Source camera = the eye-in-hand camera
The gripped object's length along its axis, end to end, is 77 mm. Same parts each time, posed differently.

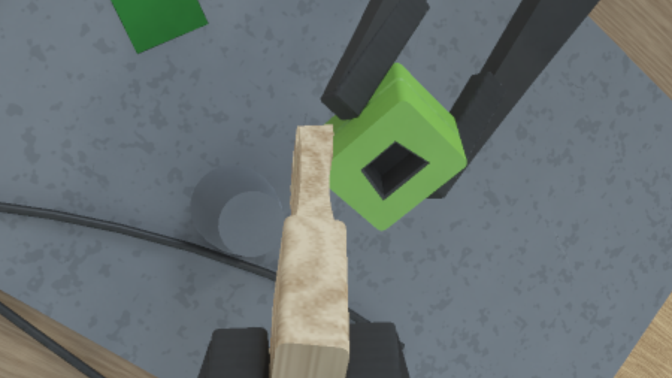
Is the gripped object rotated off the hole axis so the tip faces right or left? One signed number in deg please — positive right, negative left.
0
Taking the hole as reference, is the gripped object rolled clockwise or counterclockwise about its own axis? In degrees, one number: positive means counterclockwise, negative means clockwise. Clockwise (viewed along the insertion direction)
37
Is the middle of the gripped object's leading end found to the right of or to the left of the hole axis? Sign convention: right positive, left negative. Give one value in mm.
-18.6
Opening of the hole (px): (392, 169)
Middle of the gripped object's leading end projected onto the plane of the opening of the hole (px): (312, 128)
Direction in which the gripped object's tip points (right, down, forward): [-0.07, -0.57, 0.82]
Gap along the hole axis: 8.4 mm

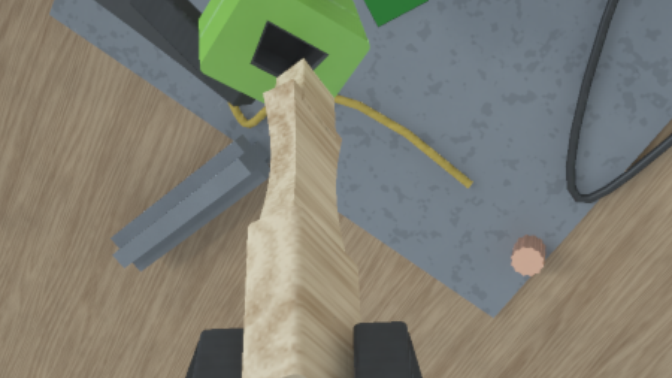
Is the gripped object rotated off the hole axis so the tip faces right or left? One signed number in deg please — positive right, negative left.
7
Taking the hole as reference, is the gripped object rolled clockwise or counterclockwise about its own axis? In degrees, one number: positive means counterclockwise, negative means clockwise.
-25
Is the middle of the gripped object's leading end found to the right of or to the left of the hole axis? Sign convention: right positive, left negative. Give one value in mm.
2.5
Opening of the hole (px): (286, 57)
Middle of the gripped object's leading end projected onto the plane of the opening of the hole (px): (300, 69)
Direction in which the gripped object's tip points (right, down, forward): [-0.08, -0.75, 0.65]
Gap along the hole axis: 6.6 mm

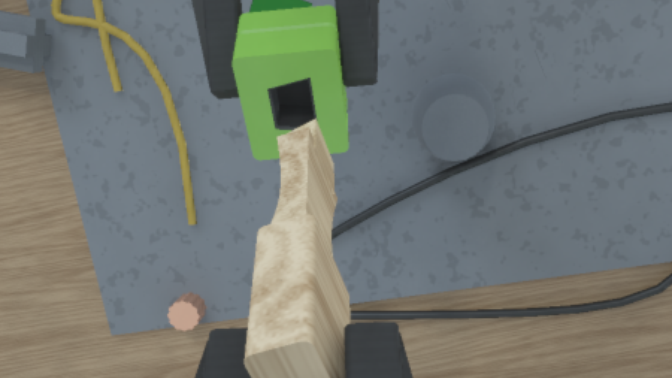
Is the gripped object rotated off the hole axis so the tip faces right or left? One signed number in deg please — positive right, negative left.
0
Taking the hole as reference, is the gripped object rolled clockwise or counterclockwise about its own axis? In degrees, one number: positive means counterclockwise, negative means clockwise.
12
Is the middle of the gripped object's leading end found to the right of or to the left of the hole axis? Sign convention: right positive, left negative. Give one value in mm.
4.0
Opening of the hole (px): (293, 107)
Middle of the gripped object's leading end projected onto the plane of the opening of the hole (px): (309, 105)
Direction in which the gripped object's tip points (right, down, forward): [-0.07, -0.57, 0.82]
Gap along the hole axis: 16.8 mm

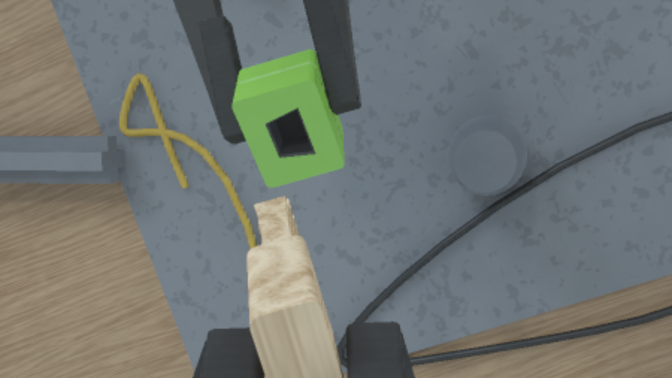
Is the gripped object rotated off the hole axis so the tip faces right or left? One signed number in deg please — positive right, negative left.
-4
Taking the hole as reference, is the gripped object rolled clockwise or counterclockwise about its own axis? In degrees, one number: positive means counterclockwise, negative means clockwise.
-4
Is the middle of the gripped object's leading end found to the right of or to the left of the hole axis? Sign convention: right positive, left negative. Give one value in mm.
-0.8
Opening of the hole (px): (289, 136)
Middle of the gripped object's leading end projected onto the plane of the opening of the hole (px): (287, 131)
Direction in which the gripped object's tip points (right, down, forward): [-0.18, -0.28, 0.94]
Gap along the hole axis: 48.0 mm

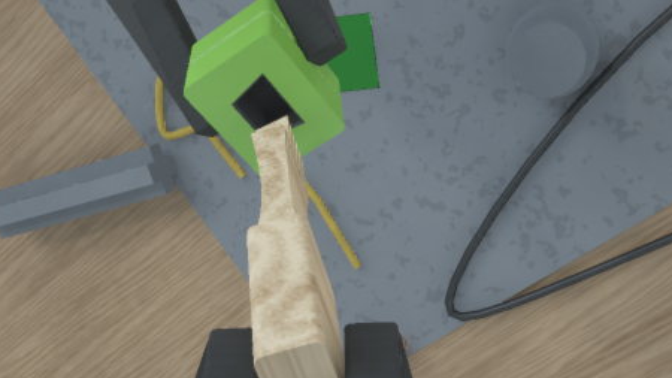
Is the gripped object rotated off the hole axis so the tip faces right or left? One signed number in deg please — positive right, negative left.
-3
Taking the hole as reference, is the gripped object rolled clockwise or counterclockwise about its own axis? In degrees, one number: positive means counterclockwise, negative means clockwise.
-21
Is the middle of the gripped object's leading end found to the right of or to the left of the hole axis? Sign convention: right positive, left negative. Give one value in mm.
2.8
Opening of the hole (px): (266, 110)
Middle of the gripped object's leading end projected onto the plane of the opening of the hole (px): (278, 129)
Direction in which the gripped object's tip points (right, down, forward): [-0.17, -0.57, 0.80]
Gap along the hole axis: 5.9 mm

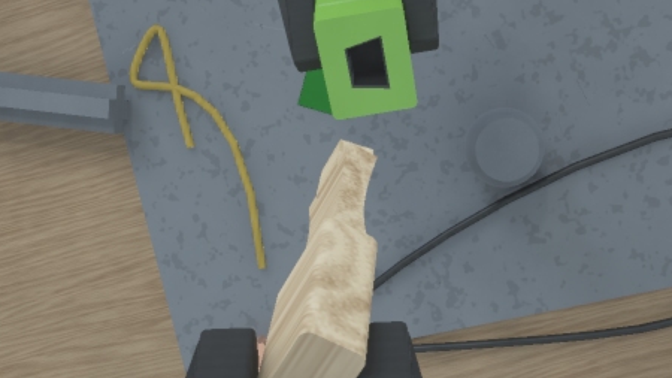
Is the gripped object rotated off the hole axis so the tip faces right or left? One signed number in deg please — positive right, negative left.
5
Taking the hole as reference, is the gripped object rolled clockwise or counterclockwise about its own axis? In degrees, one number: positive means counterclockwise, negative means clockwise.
-38
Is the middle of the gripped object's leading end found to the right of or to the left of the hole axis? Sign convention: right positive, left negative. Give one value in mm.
-6.1
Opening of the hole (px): (367, 65)
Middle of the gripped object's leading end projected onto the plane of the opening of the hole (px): (345, 79)
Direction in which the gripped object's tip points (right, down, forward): [0.03, -0.51, 0.86]
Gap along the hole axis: 46.8 mm

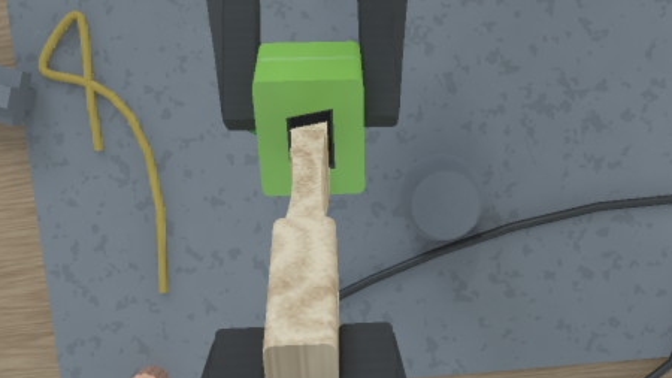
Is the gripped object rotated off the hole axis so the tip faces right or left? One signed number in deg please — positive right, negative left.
0
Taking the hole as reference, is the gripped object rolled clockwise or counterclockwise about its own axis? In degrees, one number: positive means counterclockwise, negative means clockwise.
0
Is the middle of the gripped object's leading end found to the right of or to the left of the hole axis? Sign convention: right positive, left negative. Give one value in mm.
0.0
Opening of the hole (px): (310, 140)
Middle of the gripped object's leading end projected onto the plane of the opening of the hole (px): (310, 140)
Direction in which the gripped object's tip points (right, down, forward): [-0.07, -0.57, 0.82]
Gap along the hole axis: 2.6 mm

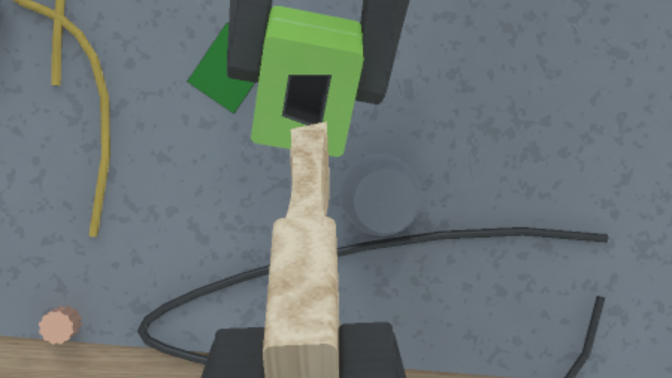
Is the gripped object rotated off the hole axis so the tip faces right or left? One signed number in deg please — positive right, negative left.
-1
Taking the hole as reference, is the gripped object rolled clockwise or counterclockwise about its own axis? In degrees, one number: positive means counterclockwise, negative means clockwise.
12
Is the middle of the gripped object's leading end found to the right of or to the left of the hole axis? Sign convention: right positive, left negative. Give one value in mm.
2.0
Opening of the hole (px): (305, 99)
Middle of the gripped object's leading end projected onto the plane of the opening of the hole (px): (313, 97)
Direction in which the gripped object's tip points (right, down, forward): [-0.07, -0.57, 0.82]
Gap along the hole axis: 25.3 mm
